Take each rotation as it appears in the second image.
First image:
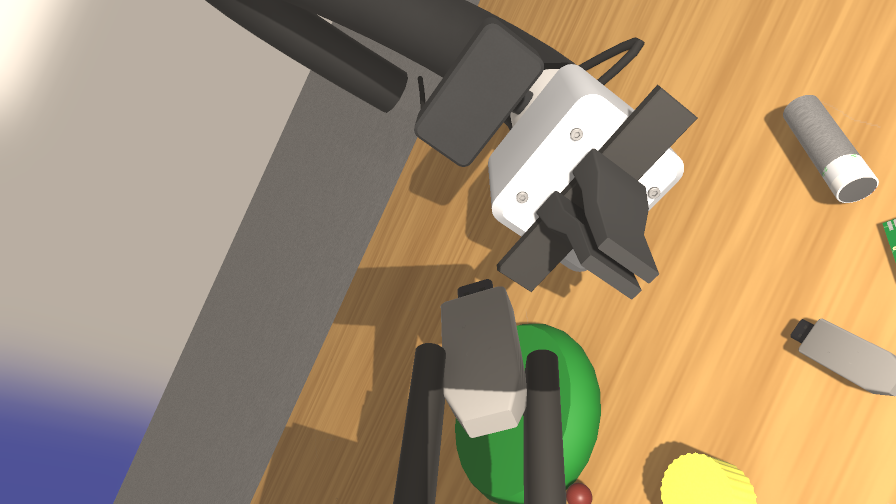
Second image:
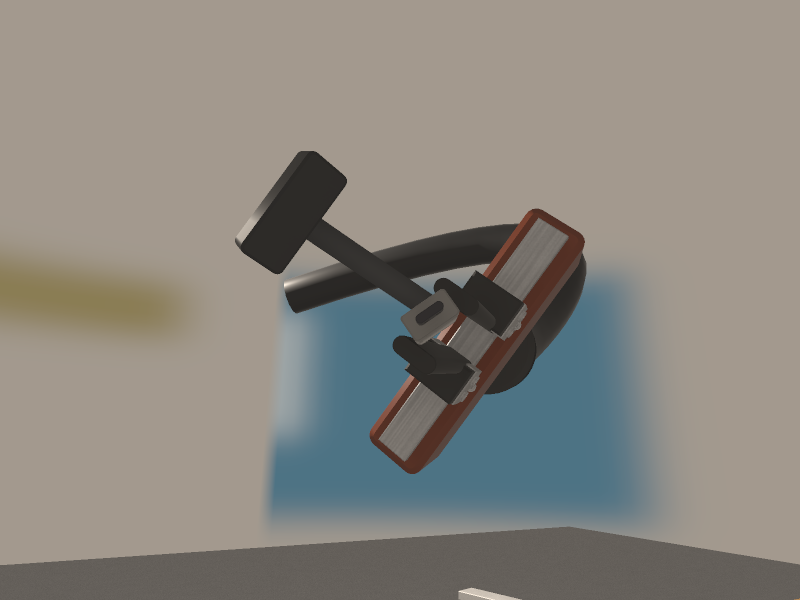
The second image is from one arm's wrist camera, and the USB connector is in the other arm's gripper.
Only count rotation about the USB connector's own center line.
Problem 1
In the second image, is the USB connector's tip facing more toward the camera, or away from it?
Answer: Toward
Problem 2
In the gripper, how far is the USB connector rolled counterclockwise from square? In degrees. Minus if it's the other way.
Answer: -19
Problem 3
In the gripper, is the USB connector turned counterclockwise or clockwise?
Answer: Clockwise
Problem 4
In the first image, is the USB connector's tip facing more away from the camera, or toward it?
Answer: Away
